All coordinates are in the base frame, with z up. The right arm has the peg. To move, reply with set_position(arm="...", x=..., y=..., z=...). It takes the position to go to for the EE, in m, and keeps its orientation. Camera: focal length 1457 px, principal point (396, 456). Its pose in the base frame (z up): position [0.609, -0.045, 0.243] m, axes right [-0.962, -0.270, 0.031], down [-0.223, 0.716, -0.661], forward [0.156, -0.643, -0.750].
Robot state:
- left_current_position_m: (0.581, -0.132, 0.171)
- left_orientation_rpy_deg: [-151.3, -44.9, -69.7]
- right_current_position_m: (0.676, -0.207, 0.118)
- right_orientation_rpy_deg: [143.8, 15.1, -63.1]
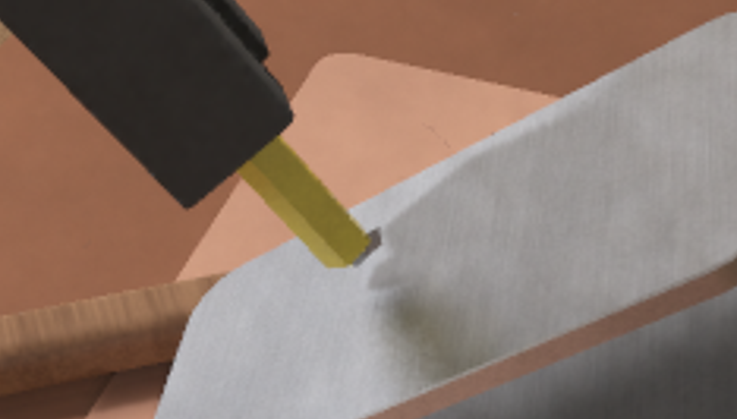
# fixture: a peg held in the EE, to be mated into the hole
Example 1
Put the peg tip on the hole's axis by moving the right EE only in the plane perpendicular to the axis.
set_position(arm="right", x=0.680, y=-0.216, z=0.115)
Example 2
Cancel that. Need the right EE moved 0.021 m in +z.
set_position(arm="right", x=0.676, y=-0.207, z=0.139)
